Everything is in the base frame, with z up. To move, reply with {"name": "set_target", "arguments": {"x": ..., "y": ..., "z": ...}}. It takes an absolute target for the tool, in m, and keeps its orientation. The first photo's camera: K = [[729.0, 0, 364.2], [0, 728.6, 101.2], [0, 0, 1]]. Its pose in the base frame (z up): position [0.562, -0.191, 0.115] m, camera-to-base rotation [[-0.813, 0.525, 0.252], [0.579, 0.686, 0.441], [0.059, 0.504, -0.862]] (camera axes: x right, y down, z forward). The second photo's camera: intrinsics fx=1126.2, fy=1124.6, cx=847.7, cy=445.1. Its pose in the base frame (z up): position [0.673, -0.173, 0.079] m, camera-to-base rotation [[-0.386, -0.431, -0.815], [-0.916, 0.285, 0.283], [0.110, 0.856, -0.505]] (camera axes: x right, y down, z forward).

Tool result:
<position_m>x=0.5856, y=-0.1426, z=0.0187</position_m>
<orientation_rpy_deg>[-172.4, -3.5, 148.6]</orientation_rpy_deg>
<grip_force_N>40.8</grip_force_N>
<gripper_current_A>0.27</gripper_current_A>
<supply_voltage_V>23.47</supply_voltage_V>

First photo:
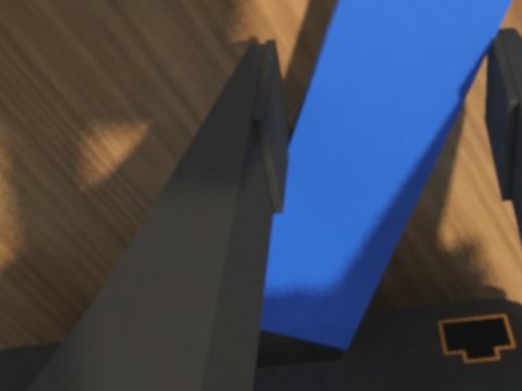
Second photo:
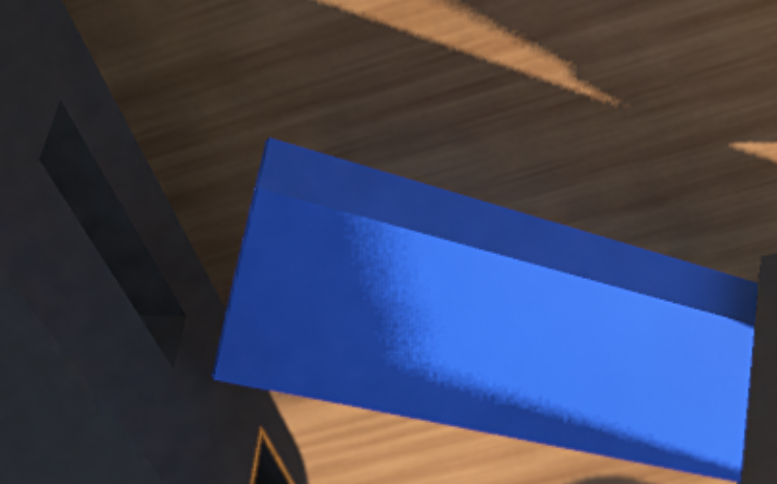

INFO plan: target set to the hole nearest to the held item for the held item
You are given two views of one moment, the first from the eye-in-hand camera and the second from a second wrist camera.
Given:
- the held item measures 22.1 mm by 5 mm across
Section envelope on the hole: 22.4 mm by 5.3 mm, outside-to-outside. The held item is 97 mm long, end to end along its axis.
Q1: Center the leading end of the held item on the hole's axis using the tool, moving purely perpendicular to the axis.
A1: {"name": "set_target", "arguments": {"x": 0.5877, "y": -0.1439, "z": 0.0191}}
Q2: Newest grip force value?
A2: 40.8 N
